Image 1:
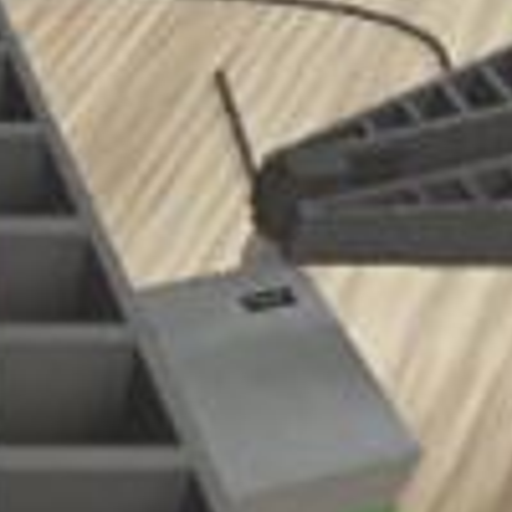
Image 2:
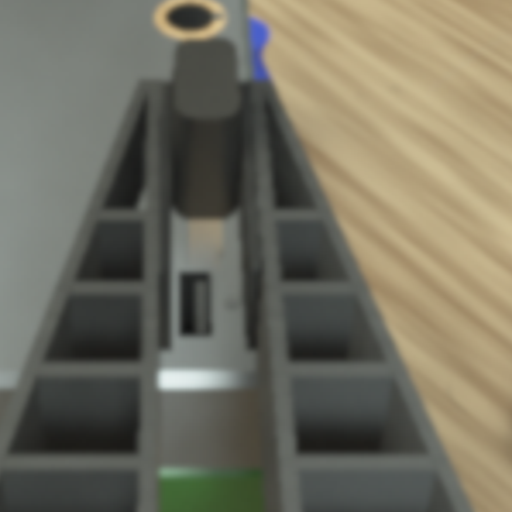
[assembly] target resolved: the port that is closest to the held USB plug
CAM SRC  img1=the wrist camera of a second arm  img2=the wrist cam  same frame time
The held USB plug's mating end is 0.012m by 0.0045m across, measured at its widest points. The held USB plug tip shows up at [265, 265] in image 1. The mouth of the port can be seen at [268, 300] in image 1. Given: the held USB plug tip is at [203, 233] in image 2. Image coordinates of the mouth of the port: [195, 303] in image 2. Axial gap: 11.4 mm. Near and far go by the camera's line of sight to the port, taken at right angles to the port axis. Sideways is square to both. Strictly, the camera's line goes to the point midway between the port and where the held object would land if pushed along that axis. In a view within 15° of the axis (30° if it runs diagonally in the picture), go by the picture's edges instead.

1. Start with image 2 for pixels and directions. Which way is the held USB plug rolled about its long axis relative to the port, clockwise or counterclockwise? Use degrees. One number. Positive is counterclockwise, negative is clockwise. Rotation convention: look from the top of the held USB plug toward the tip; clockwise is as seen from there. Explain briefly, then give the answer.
Across its tip, its midline runs from [186, 233] to [219, 233]
Matched to the port, that would run from [186, 233] to [219, 233]
So it's rolled about 0°
Answer: 0
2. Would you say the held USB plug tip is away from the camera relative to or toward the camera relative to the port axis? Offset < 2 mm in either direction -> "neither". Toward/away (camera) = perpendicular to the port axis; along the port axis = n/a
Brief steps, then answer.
Image 2: tip at [203, 233], port at [195, 303]
Image 1: tip at [265, 265], port at [268, 300]
Let g be the gap along the axis, d the offset away from image 2's camera, and s the offset to the right in image 2
s ≈ 0.9 mm
In image 2 it looks 9.7 mm out along the axis: 0.65 g + 0.76 d = 9.7
In image 1 it looks 6.7 mm out along the axis: 0.67 g - 0.49 d + 0.56 s = 6.7
Solving: g = 11.4 mm, d = 3.0 mm
Answer: Away
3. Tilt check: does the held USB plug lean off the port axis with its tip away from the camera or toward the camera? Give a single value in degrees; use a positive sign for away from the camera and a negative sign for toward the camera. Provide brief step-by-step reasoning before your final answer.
Tip at [203, 233]
30 mm back along its center line: [206, 84]
If it were straight, that would be at [207, 65]
The difference has a component of 18.1 px toward the camera
At about 5.19 px/mm, that's 18.1 / 5.19 = 3.5 mm
Its top leans asin(3.5 / 30) = 7° that way, so its tip points away from the camera
Answer: 7
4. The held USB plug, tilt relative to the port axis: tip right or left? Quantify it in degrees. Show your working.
Tip at [203, 233]
30 mm back along its center line: [206, 84]
If it were straight, that would be at [207, 65]
The difference has a component of 0.2 px left
At about 8.17 px/mm, that's 0.2 / 8.17 = 0.0 mm
Its top leans asin(0.0 / 30) = 0° that way
Answer: 0 degrees
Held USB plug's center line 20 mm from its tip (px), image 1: [297, 199]
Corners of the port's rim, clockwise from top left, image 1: [238, 297], [288, 286], [299, 303], [248, 314]
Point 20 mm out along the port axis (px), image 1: [290, 239]
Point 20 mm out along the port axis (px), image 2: [196, 204]
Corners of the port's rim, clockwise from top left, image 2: [178, 271], [210, 271], [212, 337], [178, 337]
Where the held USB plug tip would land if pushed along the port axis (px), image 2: [201, 287]
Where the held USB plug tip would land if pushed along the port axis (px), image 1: [253, 299]
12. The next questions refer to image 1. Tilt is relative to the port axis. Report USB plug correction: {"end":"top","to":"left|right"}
{"end":"top","to":"left"}
